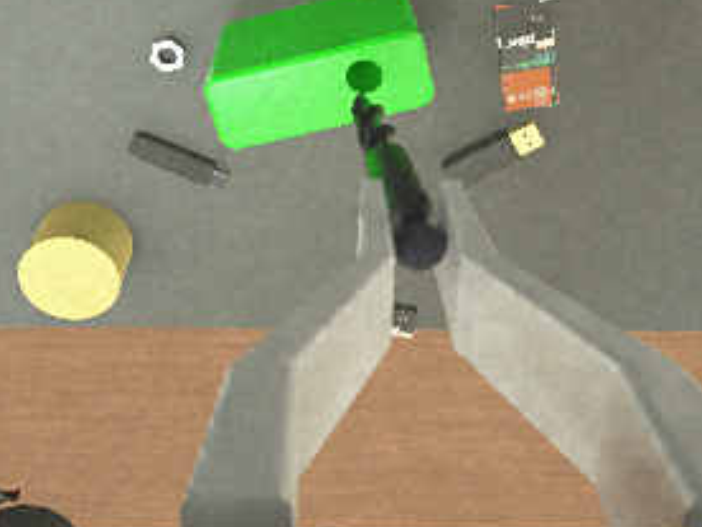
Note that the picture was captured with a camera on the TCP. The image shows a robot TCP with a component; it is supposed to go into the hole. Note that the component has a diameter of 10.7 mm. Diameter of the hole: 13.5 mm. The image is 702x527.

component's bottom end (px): [366, 107]
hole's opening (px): [364, 76]
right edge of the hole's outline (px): [383, 73]
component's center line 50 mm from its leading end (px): [381, 146]
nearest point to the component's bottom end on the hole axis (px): [368, 106]
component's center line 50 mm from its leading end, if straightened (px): [378, 191]
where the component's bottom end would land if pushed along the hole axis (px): [361, 78]
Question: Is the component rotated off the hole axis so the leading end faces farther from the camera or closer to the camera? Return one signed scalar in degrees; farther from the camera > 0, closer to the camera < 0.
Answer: 15
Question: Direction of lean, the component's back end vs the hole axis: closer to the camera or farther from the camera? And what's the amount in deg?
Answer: closer, 15 degrees
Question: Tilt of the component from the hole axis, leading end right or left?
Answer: left
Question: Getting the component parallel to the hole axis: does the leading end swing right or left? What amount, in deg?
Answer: right, 3 degrees
